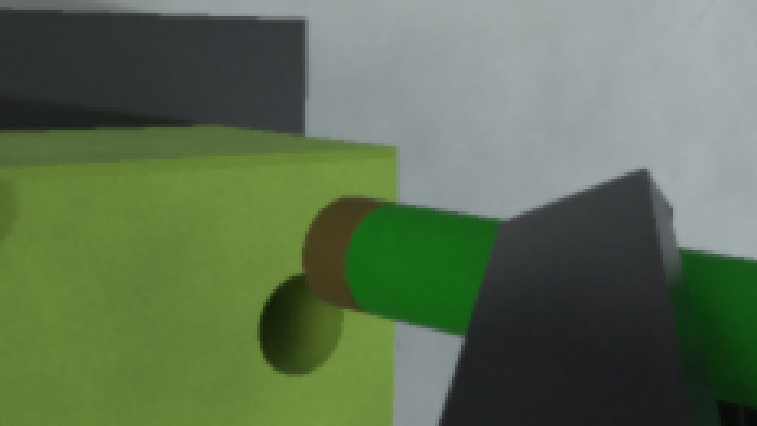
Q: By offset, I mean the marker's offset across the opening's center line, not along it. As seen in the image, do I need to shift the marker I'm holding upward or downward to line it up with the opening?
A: downward
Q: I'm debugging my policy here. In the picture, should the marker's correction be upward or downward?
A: Downward
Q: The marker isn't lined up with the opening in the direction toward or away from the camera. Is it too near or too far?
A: Too near
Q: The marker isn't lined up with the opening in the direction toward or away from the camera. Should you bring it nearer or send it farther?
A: Farther
